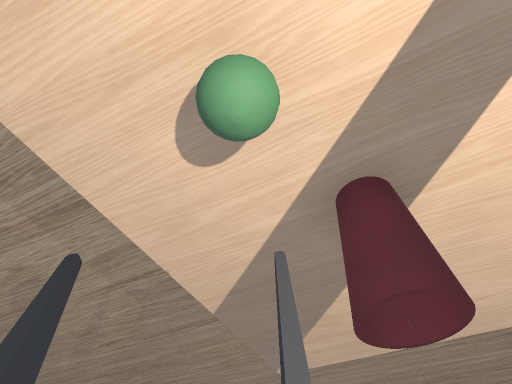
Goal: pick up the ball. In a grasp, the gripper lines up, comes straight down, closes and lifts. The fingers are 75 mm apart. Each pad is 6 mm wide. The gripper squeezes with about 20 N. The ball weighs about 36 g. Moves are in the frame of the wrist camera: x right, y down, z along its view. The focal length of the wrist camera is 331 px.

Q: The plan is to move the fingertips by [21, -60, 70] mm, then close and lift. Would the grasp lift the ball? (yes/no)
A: no

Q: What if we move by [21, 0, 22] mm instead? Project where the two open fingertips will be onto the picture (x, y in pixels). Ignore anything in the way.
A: [151, 247] and [317, 245]

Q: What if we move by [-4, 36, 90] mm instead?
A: [147, 285] and [261, 284]

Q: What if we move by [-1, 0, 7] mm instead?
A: [86, 254] and [270, 252]

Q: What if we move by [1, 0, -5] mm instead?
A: [76, 260] and [278, 257]

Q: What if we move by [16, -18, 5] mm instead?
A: [125, 211] and [312, 209]

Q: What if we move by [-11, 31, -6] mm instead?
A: [43, 345] and [246, 342]

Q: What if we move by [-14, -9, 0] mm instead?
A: [44, 234] and [238, 232]
